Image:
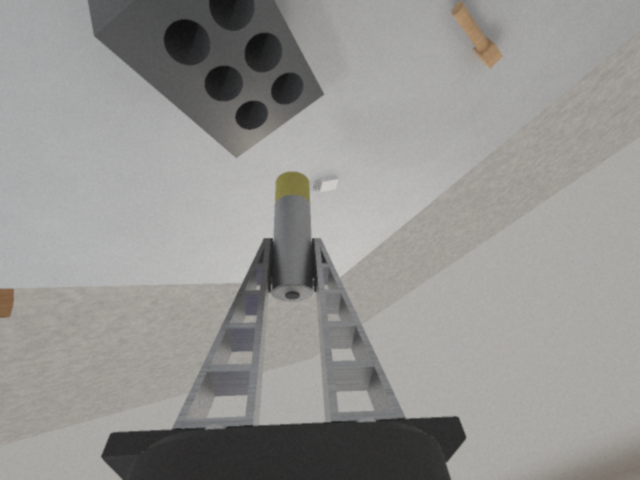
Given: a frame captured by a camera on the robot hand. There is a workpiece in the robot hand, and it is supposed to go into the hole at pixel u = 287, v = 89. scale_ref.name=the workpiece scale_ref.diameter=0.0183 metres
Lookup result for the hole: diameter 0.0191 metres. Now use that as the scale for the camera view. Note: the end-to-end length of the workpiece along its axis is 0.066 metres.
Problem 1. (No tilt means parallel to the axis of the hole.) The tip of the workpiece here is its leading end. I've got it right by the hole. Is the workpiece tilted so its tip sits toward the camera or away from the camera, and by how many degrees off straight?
Tip away from the camera, 11°
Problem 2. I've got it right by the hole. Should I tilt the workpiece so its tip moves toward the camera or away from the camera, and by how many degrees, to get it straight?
Tip toward the camera, 11°
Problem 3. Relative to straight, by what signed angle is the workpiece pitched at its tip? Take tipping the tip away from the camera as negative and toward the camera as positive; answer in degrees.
-11°
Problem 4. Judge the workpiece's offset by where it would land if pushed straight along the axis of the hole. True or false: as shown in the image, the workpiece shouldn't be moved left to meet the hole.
True
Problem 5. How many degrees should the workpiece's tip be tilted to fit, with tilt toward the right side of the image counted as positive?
-19°
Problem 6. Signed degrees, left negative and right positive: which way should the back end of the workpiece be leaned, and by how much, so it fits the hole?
+19°
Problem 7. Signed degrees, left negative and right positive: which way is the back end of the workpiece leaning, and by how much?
-19°
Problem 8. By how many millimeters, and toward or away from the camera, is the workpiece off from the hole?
17.8 mm away from the camera.
